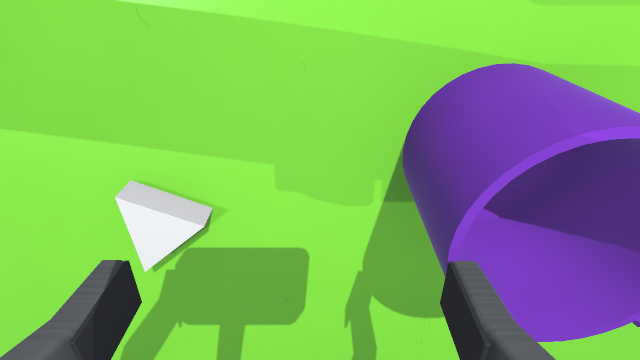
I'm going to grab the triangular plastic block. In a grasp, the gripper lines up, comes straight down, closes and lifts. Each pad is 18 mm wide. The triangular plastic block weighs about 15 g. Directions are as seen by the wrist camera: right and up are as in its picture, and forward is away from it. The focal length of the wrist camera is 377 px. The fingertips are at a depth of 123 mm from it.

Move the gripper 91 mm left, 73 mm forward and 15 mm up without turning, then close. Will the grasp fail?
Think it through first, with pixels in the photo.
Open fingertips: (28, 214) and (221, 215)
Their height above the table: 11 mm
Way in: clear.
The fingers overlap it by 6 mm from their tips.
Width at the pads: 41 mm
Once gripped, the pads press on it about 5° from head-on.
Weight: about 15 g
Center of mass: (161, 223), 8 mm horizontally from the middle of where it's gripped
The pads can hold that.
Answer: No.

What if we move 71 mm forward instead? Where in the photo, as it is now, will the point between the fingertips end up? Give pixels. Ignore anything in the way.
(300, 244)

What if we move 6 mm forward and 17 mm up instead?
(291, 227)

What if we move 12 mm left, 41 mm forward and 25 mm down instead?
(270, 313)

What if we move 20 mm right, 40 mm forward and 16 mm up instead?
(342, 219)

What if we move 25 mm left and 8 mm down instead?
(213, 307)

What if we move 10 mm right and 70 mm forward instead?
(321, 244)

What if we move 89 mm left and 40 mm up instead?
(15, 158)

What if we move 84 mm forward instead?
(302, 240)
